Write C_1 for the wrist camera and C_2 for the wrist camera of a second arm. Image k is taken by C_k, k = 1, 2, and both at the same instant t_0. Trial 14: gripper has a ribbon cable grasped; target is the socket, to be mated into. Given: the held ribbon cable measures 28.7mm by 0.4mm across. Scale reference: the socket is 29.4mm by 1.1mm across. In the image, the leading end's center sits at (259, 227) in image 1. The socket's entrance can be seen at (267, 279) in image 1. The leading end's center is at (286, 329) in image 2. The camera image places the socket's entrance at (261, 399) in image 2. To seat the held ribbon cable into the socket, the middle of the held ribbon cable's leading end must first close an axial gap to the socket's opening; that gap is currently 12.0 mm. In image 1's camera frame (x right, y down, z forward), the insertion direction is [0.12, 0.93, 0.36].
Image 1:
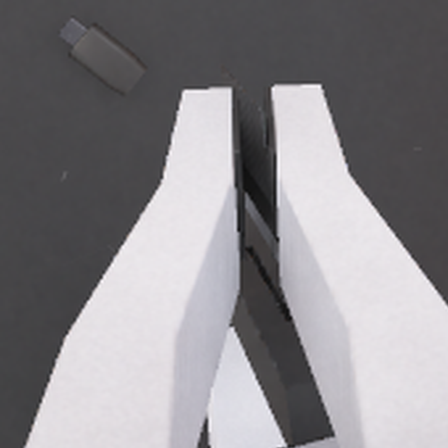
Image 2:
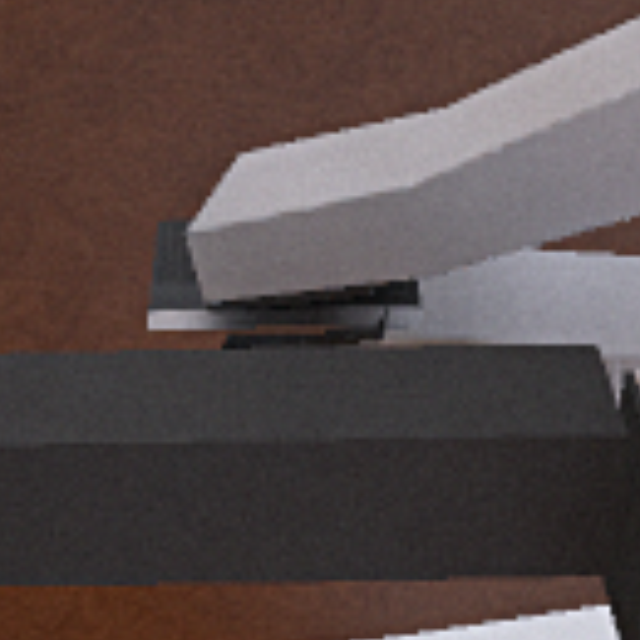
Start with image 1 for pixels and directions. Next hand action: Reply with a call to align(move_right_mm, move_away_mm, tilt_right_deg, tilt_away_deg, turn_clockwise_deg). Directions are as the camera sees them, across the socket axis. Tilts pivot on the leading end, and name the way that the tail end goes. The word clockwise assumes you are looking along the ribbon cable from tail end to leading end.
align(0.3, 2.8, 0, 0, 0)
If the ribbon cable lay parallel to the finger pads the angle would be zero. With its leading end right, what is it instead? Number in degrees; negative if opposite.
+5.0
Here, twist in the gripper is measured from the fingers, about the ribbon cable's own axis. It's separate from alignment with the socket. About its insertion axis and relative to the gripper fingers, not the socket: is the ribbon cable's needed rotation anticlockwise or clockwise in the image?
clockwise
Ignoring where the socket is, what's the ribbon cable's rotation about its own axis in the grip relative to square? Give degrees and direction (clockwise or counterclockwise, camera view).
13.2° counterclockwise
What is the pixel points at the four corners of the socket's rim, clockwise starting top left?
(245, 245), (251, 244), (293, 318), (287, 319)
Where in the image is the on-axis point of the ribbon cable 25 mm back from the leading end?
(239, 89)
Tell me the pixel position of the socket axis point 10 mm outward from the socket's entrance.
(261, 230)
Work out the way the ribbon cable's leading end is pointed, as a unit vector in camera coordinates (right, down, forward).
[0.12, 0.93, 0.36]
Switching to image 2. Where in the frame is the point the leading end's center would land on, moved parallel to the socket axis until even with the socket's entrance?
(288, 392)
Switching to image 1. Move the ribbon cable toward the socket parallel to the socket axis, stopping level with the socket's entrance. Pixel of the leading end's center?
(267, 287)
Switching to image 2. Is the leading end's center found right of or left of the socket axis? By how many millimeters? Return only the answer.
right, 2.7 mm
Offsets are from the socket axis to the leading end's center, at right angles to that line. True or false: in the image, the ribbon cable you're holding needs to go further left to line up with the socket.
True
